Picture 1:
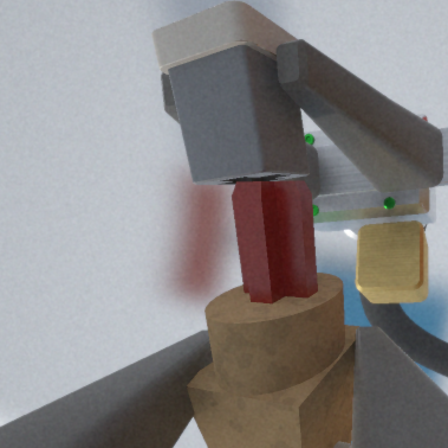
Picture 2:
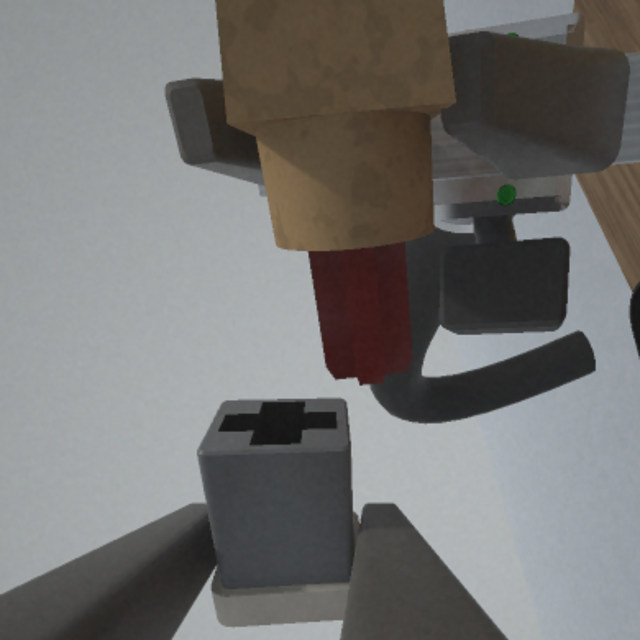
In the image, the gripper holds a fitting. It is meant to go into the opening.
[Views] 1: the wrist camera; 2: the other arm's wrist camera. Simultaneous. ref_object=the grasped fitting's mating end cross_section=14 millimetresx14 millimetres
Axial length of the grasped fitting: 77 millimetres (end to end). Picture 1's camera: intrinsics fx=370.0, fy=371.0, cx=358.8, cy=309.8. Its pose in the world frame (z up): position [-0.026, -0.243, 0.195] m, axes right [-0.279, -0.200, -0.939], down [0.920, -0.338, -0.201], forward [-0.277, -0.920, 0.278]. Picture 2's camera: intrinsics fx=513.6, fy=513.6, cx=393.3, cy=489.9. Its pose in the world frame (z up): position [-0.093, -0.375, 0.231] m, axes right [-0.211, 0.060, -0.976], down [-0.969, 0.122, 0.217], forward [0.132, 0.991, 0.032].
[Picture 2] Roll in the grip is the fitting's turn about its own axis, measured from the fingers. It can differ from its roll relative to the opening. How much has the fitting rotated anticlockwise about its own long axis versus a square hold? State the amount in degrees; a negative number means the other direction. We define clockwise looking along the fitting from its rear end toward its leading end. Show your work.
Across its leading end, its midline runs from x=335, y=376 to x=405, y=368
Square in the fingers, that would run from x=337, y=372 to x=404, y=372
So it's rolled about 19° anticlockwise
=> 19
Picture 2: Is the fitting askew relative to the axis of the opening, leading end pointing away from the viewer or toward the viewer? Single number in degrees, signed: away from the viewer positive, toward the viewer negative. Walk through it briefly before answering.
If it were straight, the fitting would be seen about 73° from end-on
It's seen about 72° from end-on
Its rear end leans 73 - 72 = 1° toward the viewer, so its leading end points away from the viewer
=> 1
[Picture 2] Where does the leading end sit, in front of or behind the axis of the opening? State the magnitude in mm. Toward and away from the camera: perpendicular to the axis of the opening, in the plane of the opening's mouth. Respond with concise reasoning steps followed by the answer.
Picture 2: leading end at x=370, y=372, opening at x=279, y=421
Picture 1: leading end at x=270, y=181, opening at x=254, y=179
Let g be the gap along the axis, d the offset away from picture 2's camera, and s the offset to the right in picture 2
s ≈ 14.0 mm
In picture 2 it looks 7.1 mm out along the axis: 0.93 g + 0.37 d - 0.04 s = 7.1
In picture 1 it looks 2.6 mm across the axis (right is positive): -0.59 d + 0.81 s = 2.6
Solving: g = 2.3 mm, d = 14.8 mm
=> 14.8 mm behind
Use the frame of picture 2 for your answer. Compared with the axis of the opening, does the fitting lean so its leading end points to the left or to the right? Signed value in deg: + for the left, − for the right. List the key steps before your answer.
Leading end at x=370, y=372
30 mm back along its center line: x=346, y=158
If it were straight, that would be at x=369, y=158
The difference has a component of 22.9 px to the left
At about 7.31 px/mm, that's 22.9 / 7.31 = 3.1 mm
Its rear end leans asin(3.1 / 30) = 6° that way, so its leading end points to the right
=> -6
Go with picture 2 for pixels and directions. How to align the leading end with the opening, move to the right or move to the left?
Left
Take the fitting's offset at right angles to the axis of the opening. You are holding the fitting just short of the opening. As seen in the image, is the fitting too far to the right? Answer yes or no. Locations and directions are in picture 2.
Yes
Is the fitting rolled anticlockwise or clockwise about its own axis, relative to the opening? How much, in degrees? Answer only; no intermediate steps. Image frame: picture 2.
2° clockwise
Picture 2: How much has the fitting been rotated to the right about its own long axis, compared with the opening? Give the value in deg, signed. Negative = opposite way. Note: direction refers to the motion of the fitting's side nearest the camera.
-2
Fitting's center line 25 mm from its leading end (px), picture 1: x=283, y=313
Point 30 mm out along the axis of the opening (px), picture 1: x=277, y=306
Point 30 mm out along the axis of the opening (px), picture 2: x=255, y=170
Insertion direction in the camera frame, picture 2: [-0.02, 0.87, 0.49]
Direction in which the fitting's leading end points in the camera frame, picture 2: [0.08, 0.85, 0.52]
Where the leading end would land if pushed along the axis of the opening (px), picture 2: x=370, y=386
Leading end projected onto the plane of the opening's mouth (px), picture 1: x=267, y=167
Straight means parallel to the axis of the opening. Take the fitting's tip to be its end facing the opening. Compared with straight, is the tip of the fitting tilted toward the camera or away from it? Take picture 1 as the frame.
The tip is tilted 5° toward the camera.
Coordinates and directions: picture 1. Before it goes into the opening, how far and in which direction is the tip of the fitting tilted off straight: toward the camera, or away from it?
5° toward the camera
